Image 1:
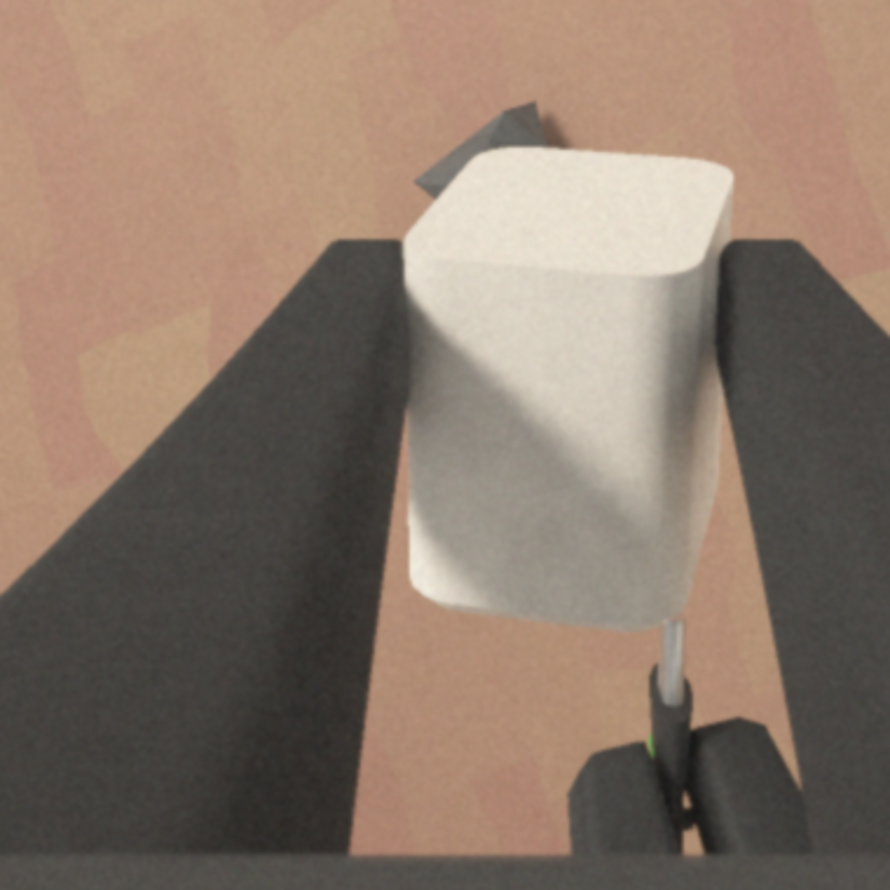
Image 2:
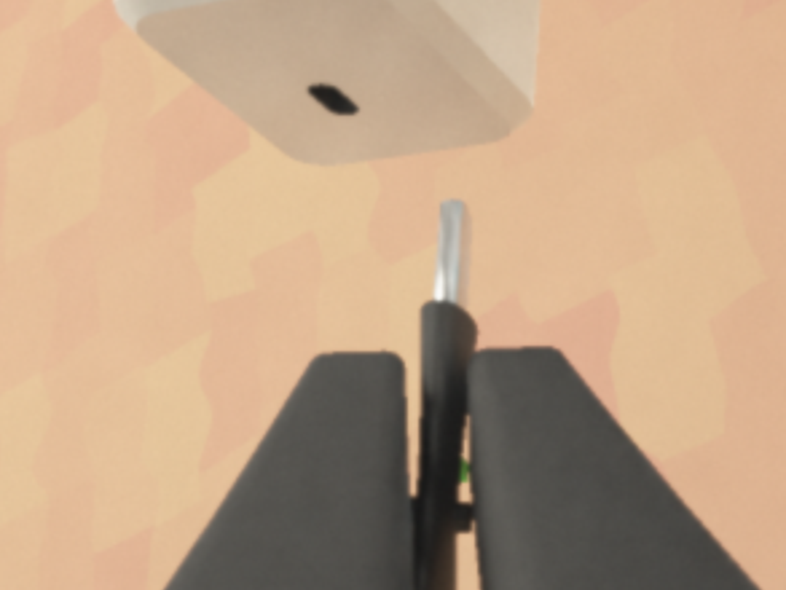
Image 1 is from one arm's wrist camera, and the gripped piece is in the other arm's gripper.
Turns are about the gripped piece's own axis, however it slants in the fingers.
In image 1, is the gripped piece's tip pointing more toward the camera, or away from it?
toward
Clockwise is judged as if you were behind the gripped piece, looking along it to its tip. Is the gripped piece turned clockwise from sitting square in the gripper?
no
